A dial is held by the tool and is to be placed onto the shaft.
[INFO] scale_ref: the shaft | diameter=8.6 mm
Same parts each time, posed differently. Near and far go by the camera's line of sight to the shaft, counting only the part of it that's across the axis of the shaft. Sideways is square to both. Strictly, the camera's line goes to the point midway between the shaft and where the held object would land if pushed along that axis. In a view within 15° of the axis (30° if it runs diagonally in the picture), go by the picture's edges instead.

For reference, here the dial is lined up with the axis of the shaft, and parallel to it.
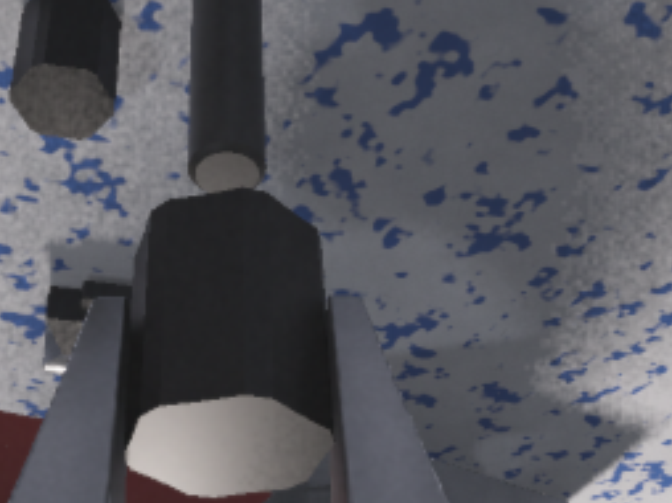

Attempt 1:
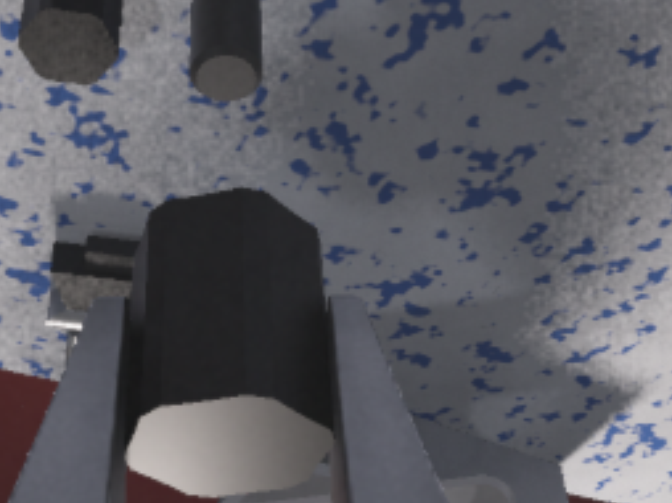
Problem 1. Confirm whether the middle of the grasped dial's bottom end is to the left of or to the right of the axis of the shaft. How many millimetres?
0 mm
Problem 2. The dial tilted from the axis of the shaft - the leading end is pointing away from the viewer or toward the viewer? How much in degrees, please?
0°
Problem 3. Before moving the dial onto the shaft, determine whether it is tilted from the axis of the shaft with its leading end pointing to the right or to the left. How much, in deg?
0°
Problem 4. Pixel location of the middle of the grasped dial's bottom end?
(226, 248)
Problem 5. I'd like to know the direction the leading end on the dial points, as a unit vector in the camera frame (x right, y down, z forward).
[-0.02, -0.83, 0.55]

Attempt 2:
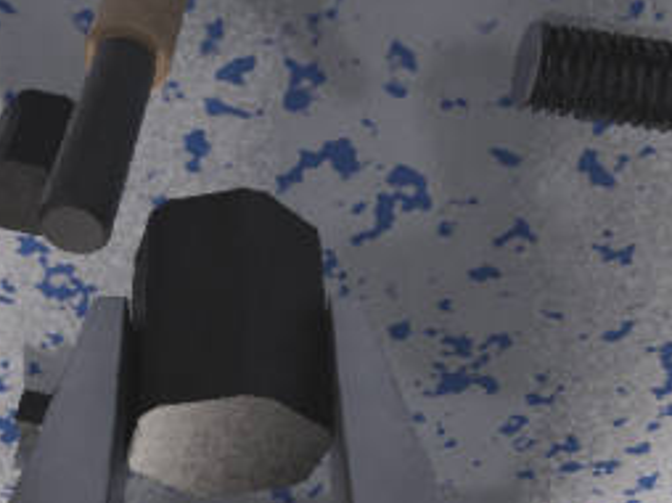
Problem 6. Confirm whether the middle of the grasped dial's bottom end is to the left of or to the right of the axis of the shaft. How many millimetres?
Right, 17 mm
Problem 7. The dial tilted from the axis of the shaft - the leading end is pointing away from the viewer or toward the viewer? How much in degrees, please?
Toward, 7°
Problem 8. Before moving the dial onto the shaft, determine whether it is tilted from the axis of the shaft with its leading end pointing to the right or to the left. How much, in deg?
Left, 8°
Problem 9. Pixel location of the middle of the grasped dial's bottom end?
(227, 248)
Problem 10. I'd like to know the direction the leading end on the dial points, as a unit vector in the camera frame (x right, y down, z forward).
[-0.02, -0.83, 0.56]

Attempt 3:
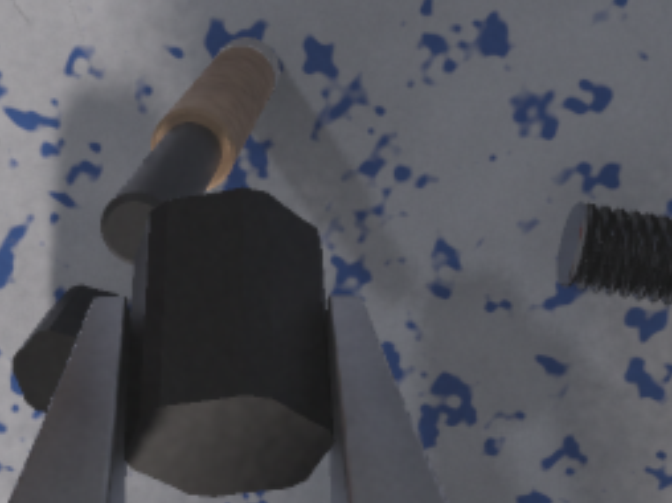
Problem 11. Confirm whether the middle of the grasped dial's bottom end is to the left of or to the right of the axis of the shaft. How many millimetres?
Right, 9 mm
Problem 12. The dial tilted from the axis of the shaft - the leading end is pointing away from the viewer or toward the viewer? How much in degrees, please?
Toward, 25°
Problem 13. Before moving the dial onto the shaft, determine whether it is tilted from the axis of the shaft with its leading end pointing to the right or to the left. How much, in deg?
Left, 21°
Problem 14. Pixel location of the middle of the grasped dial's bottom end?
(227, 248)
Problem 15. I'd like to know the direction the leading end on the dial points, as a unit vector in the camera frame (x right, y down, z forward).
[-0.02, -0.83, 0.56]

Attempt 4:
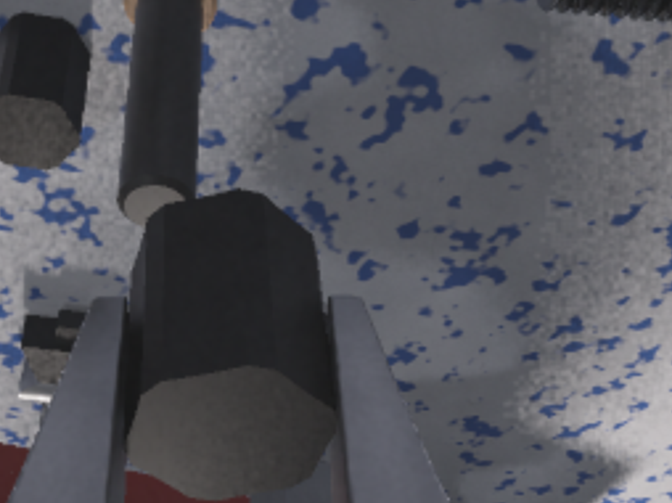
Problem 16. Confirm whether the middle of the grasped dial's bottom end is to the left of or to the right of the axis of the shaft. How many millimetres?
Right, 7 mm
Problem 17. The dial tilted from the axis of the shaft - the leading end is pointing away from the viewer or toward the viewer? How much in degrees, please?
Away, 8°
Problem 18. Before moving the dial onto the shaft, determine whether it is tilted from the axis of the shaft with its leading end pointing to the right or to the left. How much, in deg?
Left, 2°
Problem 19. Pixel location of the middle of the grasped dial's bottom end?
(223, 259)
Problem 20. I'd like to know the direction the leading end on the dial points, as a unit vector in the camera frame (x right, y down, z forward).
[-0.04, -0.73, 0.68]
